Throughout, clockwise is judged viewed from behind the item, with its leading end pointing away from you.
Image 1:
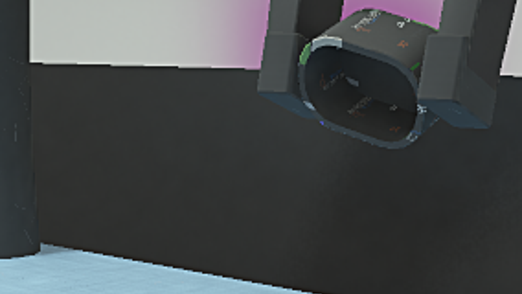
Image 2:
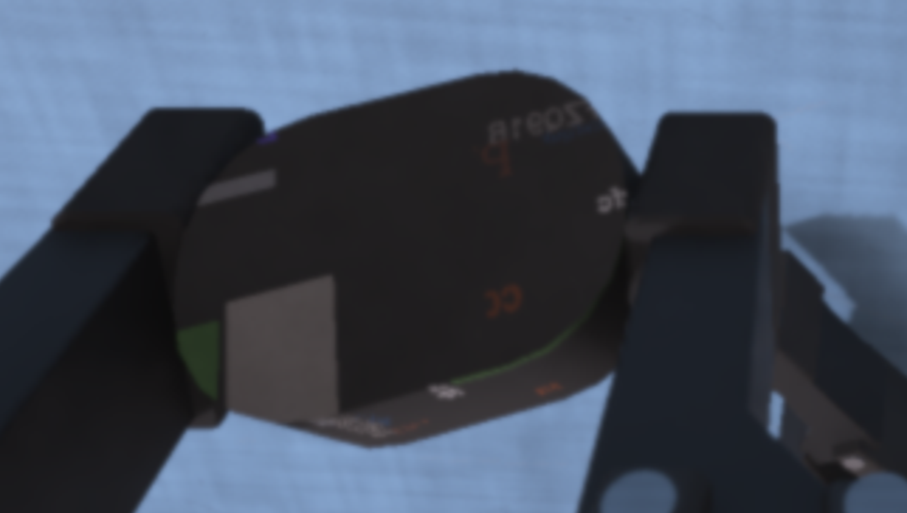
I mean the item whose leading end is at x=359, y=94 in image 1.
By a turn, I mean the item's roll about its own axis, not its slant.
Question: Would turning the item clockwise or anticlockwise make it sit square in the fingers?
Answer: Clockwise
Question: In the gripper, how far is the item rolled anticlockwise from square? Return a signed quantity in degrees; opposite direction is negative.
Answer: 15
